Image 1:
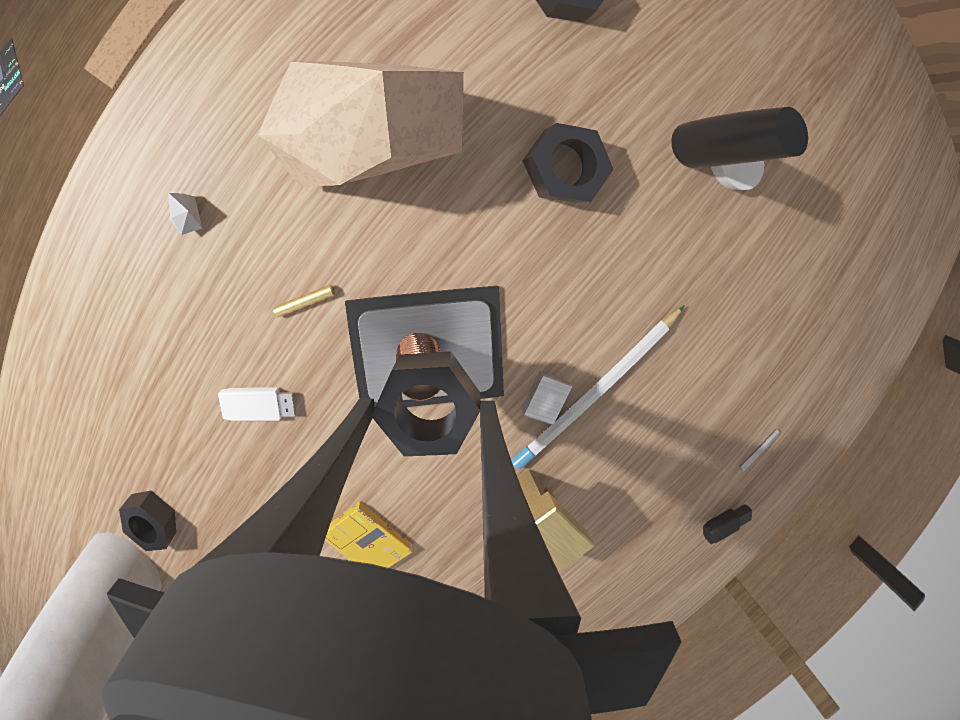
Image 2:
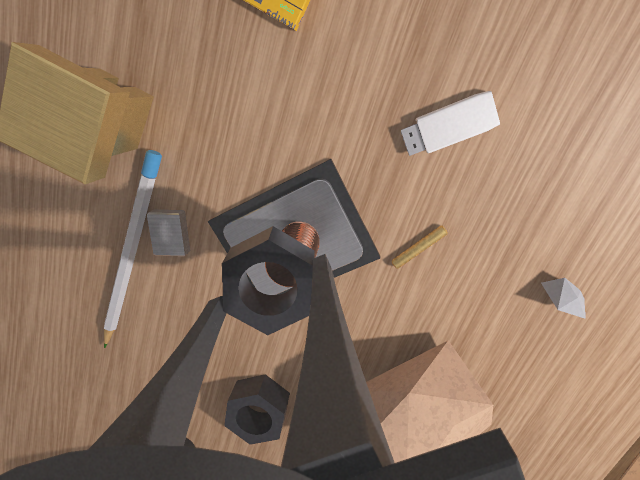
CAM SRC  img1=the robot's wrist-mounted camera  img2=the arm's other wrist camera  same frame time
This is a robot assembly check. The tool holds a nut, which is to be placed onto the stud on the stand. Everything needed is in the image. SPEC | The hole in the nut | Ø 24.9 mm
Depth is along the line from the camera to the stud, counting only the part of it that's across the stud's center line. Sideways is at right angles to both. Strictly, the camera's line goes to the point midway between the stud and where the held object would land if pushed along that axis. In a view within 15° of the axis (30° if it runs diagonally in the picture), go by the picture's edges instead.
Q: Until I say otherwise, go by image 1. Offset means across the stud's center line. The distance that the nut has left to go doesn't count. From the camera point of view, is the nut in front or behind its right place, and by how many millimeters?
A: Behind, 4 mm
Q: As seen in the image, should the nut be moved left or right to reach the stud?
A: Left
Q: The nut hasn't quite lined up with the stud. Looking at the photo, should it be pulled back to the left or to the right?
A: It should be pulled back to the left.
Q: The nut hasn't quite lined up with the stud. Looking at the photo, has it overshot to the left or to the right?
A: It has overshot to the right.
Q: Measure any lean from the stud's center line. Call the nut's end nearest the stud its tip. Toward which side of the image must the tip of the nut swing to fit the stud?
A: Left
